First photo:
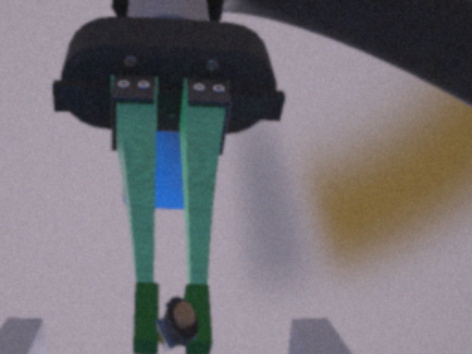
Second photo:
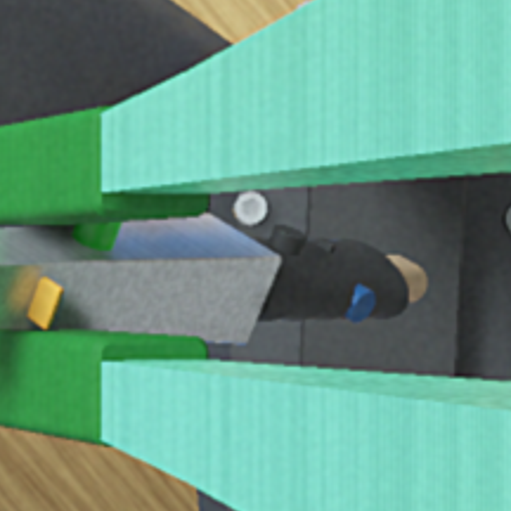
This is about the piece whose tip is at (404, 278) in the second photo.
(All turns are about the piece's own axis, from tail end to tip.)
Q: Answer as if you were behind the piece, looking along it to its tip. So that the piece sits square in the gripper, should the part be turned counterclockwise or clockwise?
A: counterclockwise

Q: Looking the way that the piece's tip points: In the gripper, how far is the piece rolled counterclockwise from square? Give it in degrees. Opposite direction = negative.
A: -27
